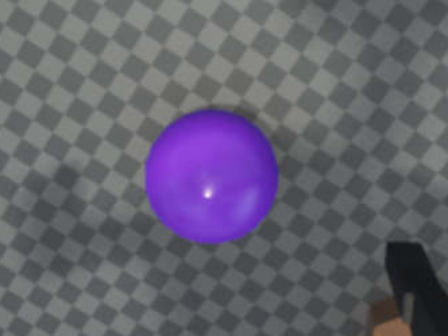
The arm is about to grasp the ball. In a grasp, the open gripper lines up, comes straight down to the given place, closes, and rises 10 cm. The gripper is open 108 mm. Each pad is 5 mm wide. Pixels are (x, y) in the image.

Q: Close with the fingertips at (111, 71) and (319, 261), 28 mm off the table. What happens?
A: It's held firmly, and lifts cleanly.
